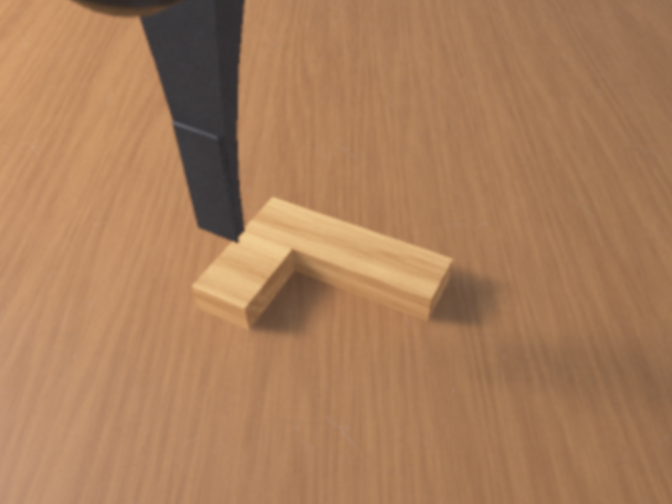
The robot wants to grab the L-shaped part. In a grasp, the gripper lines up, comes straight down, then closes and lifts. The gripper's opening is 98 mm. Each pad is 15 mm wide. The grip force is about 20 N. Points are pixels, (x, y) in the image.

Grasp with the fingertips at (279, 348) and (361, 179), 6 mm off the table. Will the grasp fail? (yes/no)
no
